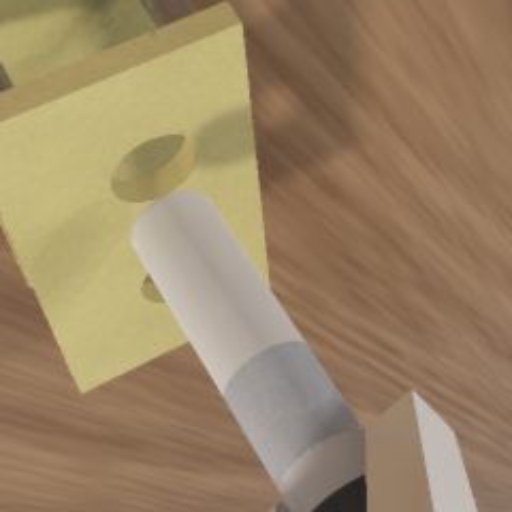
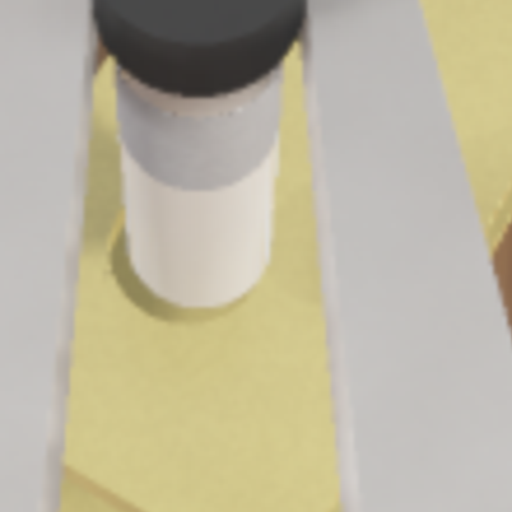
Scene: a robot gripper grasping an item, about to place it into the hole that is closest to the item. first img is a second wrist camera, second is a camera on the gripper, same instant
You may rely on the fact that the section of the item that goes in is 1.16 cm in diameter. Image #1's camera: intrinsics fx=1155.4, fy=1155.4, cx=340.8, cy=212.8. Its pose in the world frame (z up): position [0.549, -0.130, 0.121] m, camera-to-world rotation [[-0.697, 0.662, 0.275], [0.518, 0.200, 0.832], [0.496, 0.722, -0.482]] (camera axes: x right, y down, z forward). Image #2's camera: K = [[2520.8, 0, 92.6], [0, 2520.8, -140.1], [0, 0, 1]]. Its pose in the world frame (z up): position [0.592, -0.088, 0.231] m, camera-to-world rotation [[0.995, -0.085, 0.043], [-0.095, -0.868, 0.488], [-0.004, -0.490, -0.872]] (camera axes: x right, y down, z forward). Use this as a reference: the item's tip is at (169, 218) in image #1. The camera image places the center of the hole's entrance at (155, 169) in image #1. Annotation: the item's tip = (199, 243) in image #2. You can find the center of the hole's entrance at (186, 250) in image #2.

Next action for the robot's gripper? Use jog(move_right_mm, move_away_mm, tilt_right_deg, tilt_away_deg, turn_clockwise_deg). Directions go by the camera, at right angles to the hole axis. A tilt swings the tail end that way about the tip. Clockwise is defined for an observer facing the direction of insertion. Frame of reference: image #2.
jog(-1.0, 3.0, 2, 1, 0)
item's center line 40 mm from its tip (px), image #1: (326, 467)
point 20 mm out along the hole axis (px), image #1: (221, 279)
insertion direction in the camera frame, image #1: [-0.50, -0.72, 0.48]
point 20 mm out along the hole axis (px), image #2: (193, 159)
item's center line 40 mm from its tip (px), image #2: (198, 33)
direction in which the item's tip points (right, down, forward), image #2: [0.04, 0.48, 0.87]
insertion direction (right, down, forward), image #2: [0.00, 0.49, 0.87]
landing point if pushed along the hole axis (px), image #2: (195, 284)
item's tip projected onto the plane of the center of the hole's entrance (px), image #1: (138, 166)
